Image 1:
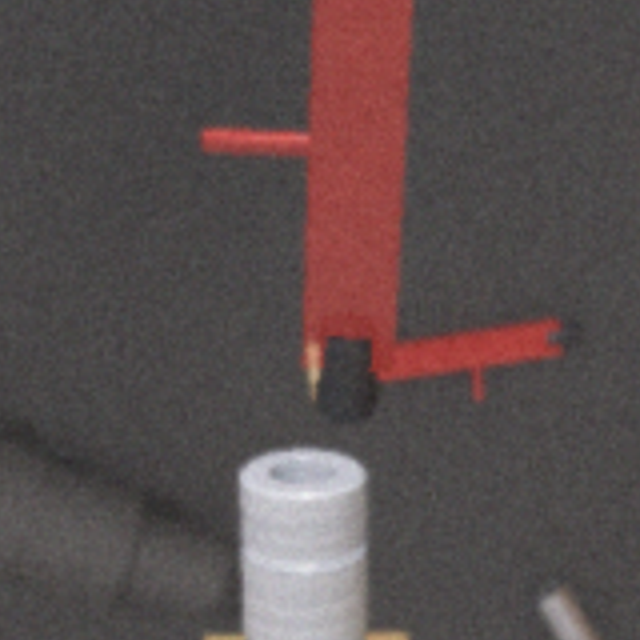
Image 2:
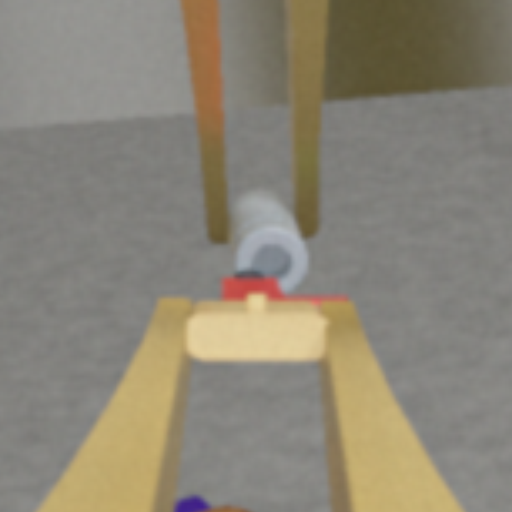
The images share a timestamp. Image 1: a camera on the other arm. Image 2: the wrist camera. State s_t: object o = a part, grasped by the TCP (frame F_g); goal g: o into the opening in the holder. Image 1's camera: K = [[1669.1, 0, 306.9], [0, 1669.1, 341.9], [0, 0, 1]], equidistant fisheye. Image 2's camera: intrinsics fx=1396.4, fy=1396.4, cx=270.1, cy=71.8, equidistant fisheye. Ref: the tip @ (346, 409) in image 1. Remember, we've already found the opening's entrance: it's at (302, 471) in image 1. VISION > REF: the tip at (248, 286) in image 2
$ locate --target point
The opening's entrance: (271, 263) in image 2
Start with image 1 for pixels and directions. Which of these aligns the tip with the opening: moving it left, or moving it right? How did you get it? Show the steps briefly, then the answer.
Tip at (346, 409), opening at (302, 471)
Gap along the axis ≈ 4.7 mm
Pushed straight in, it lands at (346, 463)
Its miss has a component of 43.8 px right
Scale that way ≈ 12.1 px/mm
Offset = 43.8 / 12.1 = 3.6 mm
So: Left

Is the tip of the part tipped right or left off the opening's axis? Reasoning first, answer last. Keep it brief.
Tip at (346, 409)
30 mm back along its center line: (360, 66)
If it were straight, that would be at (343, 44)
The difference has a component of 15.5 px right
At about 13.2 px/mm, that's 15.5 / 13.2 = 1.2 mm
Its rear end leans asin(1.2 / 30) = 2° that way, so its tip points left
So: Left

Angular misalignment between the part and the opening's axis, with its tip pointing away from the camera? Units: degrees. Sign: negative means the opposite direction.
13

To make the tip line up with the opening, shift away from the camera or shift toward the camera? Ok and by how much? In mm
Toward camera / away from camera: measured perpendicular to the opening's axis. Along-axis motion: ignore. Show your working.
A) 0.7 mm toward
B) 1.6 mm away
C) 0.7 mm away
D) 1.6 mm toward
Image 1: tip at (346, 409), opening at (302, 471)
Image 2: tip at (248, 286), opening at (271, 263)
Let g be the gap along the axis, d the offset away from image 1's camera, and s the offset to the right in image 1
s ≈ 3.6 mm
In image 1 it looks 5.0 mm out along the axis: 0.93 g + 0.37 d - 0.01 s = 5.0
In image 2 it looks 2.2 mm out along the axis: 0.3 g + 0.93 d - 0.21 s = 2.2
Solving: g = 4.8 mm, d = 1.6 mm
So: D
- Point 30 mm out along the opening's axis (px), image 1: (297, 108)
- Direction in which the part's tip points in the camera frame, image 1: [-0.02, 0.86, 0.50]
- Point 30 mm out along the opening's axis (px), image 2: (291, 335)
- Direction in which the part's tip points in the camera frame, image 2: [-0.03, 0.07, 1.00]
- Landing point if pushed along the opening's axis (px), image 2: (246, 276)
